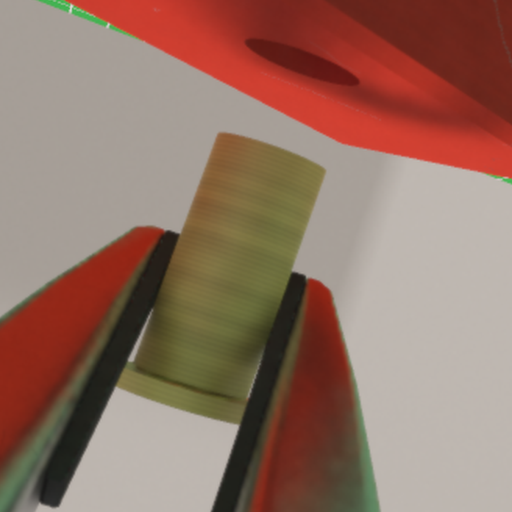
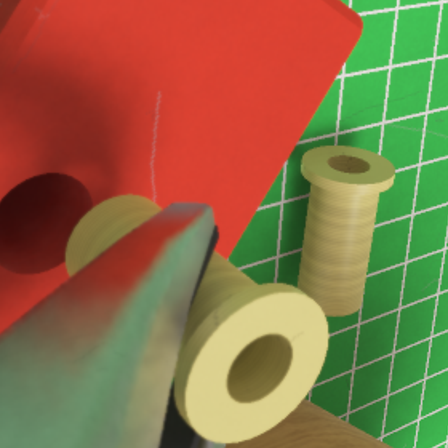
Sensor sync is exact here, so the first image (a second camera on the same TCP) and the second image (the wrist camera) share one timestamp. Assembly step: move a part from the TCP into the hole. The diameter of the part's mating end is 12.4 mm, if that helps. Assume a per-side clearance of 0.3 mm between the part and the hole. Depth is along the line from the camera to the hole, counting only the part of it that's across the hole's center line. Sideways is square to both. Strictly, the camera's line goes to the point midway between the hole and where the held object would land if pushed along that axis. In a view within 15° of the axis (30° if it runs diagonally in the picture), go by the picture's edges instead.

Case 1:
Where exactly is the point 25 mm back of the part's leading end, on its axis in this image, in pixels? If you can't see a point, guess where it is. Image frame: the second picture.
x=243, y=354
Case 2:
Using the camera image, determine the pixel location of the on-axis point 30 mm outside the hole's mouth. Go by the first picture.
x=206, y=333
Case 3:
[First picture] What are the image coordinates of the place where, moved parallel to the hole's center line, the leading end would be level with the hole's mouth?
x=301, y=70
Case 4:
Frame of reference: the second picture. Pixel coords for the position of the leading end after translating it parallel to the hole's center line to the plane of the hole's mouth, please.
x=74, y=209
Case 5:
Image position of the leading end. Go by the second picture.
x=117, y=244
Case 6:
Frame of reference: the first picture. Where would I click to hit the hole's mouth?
x=302, y=62
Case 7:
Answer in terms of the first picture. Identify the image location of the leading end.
x=272, y=153
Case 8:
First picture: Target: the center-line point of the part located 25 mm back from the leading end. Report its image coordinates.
x=192, y=375
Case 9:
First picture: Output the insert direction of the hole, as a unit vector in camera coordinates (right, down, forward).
[0.30, -0.94, 0.16]
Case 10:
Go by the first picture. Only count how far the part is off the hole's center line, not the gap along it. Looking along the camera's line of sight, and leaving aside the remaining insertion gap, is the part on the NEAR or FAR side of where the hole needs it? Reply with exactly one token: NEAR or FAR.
FAR
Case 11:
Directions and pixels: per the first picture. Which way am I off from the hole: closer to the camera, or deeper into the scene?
Deeper into the scene.
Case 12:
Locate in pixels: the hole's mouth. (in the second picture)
x=42, y=224
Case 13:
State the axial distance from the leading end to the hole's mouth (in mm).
9.7 mm
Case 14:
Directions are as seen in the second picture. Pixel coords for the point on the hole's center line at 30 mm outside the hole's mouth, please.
x=185, y=348
